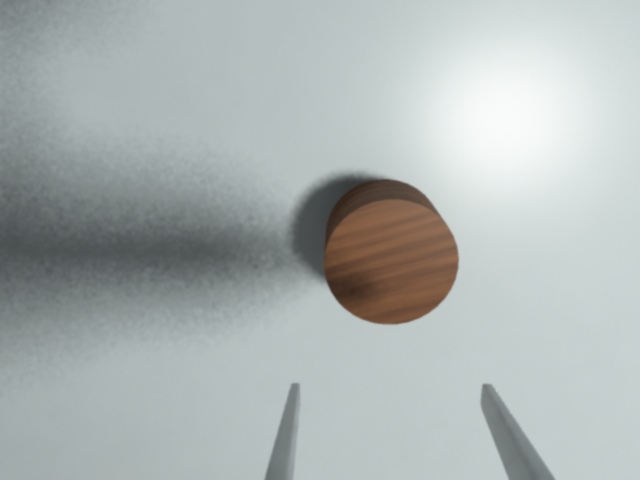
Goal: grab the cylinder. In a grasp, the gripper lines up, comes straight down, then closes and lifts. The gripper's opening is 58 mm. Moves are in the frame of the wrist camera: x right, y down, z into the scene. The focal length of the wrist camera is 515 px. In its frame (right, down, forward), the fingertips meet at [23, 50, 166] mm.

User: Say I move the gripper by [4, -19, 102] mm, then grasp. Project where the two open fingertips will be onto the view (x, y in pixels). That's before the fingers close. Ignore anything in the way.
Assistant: [315, 298] and [427, 297]

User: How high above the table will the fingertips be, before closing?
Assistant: 17 mm

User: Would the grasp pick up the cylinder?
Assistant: No

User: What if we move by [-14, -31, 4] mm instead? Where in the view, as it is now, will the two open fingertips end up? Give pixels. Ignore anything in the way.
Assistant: [257, 295] and [433, 295]

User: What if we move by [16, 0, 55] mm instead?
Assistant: [342, 355] and [478, 355]
